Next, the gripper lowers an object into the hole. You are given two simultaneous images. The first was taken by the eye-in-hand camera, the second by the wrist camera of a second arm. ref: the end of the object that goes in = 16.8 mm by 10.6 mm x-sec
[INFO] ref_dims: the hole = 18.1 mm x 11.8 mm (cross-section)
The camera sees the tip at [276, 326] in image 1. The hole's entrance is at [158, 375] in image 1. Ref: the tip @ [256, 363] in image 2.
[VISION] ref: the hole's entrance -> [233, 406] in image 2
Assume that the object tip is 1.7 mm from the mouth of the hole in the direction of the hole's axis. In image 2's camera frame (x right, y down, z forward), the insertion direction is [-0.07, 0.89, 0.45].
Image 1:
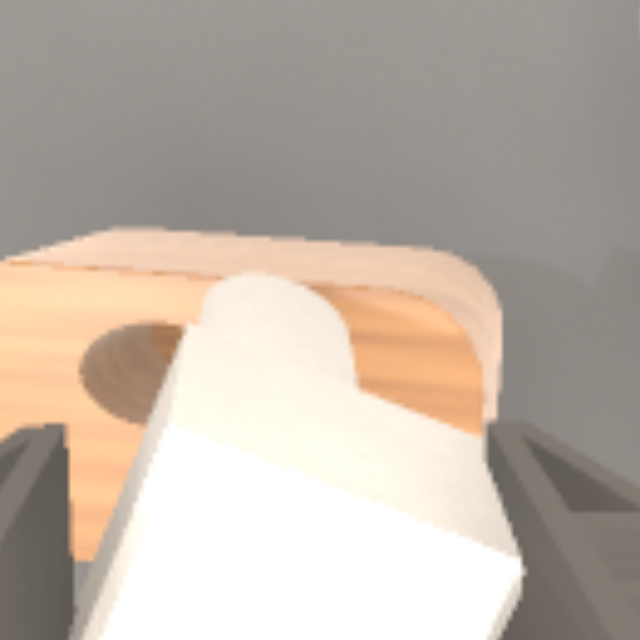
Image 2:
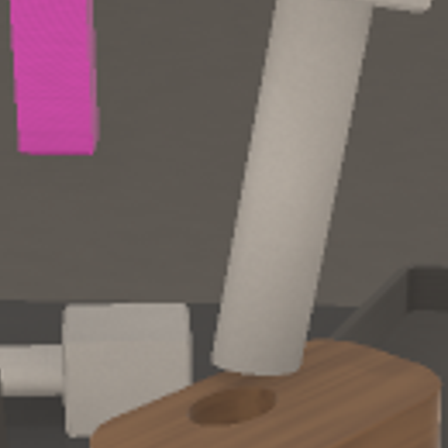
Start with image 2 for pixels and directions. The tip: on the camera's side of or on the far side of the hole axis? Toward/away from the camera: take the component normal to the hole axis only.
far side
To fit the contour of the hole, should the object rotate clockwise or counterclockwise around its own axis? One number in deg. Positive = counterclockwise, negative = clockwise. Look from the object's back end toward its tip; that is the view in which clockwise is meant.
19.4
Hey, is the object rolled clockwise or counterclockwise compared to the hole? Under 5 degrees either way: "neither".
clockwise
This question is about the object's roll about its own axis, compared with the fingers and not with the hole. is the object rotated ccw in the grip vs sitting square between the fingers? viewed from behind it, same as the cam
no
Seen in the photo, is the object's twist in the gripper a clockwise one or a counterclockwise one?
It's a clockwise twist.
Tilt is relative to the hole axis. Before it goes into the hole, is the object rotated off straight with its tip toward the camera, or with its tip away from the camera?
It's rotated with its tip toward the camera.
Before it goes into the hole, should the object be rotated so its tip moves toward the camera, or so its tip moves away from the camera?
It should be rotated so its tip moves away from the camera.
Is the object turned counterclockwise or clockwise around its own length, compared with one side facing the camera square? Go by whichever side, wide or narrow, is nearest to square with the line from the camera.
counterclockwise
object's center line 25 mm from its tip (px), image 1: [276, 385]
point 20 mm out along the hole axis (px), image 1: [115, 404]
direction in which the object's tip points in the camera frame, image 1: [-0.01, -0.34, 0.94]
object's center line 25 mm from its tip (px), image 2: [282, 226]
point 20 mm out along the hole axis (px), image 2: [231, 293]
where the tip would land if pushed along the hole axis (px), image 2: [256, 372]
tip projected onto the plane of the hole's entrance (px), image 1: [278, 324]
